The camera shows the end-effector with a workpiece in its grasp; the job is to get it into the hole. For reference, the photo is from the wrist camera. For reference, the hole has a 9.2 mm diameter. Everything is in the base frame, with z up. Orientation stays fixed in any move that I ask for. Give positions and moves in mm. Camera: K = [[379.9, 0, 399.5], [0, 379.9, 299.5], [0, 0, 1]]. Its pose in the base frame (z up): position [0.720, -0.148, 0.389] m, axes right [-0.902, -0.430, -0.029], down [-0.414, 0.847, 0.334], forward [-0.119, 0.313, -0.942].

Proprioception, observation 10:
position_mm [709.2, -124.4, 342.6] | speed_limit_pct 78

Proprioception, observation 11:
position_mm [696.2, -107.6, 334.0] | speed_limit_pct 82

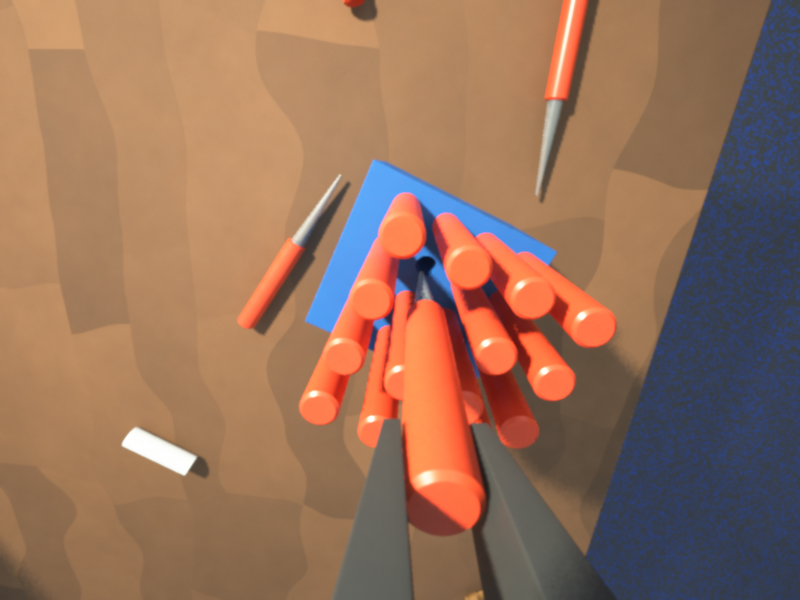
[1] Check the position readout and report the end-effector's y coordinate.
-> -107.6
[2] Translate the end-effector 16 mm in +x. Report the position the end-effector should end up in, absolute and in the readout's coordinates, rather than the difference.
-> [712.2, -107.6, 334.0]
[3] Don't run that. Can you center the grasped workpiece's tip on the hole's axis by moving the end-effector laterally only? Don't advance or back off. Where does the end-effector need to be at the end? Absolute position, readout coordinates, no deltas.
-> [695.2, -110.4, 334.0]
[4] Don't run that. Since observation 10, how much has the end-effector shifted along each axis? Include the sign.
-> [-13.0, 16.8, -8.6]
